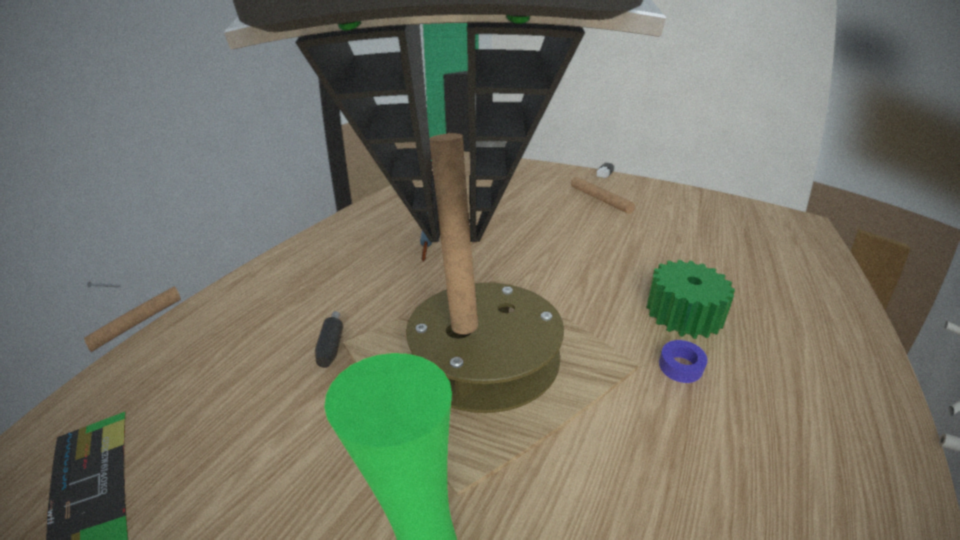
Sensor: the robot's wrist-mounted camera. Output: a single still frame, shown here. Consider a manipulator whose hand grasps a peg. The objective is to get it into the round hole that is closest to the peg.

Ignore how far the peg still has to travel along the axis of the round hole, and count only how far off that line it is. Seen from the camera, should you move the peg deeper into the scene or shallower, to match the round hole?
Deeper

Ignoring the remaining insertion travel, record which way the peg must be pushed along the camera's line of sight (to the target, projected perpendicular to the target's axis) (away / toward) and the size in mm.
Away, 5 mm

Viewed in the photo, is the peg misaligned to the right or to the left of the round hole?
Right

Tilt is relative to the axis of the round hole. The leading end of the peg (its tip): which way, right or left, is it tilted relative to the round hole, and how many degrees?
Right, 2°

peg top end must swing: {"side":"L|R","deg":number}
{"side":"R","deg":2}
